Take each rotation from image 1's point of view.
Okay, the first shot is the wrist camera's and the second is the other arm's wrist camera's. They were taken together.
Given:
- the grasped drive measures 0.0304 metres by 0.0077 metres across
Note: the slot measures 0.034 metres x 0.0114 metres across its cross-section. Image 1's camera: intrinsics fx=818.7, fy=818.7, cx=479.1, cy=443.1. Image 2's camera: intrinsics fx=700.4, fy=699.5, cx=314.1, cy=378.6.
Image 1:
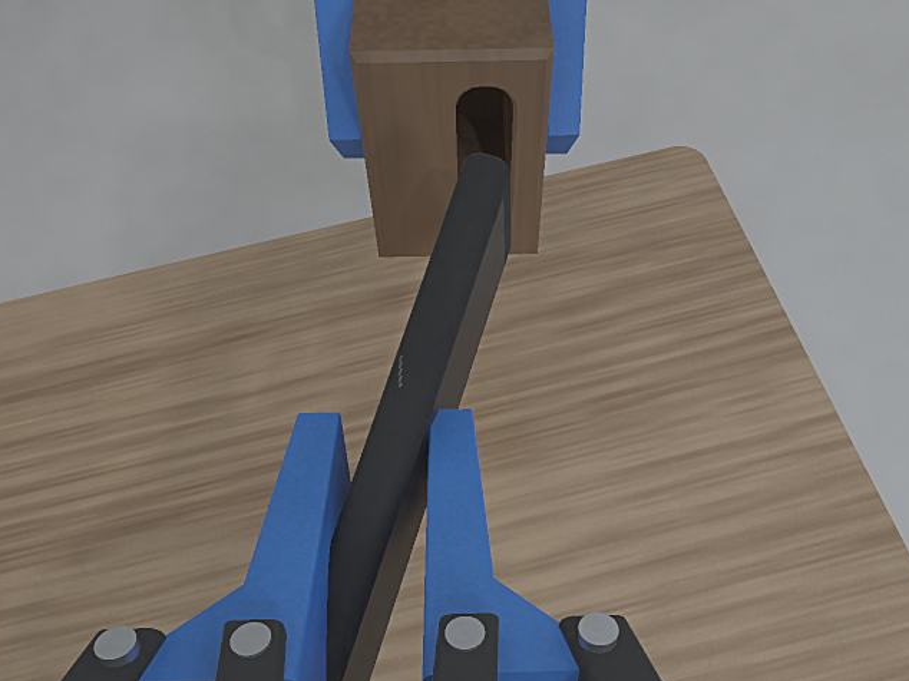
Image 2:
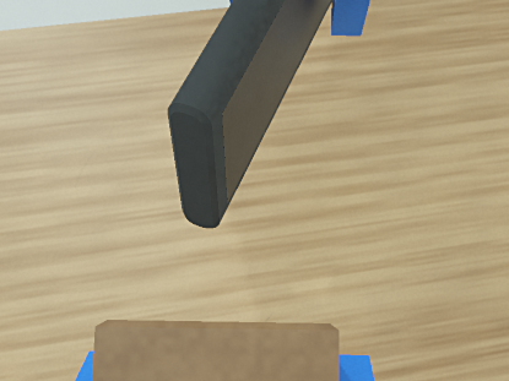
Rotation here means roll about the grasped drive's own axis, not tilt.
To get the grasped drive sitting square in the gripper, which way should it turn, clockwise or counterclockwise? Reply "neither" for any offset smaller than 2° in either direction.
Clockwise
